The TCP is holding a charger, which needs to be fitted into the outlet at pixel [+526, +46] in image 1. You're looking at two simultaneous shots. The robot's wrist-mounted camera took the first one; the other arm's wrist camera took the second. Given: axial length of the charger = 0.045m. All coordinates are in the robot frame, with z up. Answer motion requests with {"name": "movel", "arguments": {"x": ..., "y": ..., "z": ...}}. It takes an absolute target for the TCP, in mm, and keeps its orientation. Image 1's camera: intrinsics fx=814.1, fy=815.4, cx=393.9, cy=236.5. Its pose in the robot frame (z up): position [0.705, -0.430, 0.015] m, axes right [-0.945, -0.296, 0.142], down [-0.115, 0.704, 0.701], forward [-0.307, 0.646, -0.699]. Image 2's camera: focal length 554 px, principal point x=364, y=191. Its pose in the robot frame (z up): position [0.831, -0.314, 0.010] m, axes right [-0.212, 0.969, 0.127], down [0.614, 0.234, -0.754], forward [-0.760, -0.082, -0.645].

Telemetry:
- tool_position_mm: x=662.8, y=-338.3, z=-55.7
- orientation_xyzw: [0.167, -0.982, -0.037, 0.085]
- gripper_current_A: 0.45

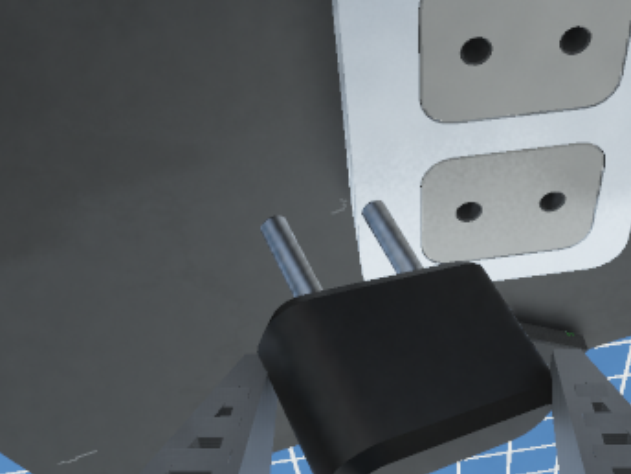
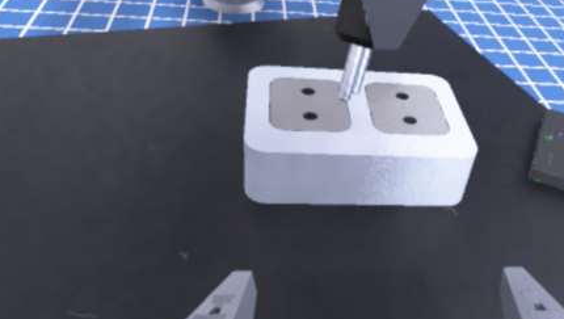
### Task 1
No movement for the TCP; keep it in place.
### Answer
{"name": "movel", "arguments": {"x": 662.8, "y": -338.3, "z": -55.7}}

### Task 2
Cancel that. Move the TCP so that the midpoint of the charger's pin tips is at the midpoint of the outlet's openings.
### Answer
{"name": "movel", "arguments": {"x": 626.8, "y": -360.5, "z": -84.9}}
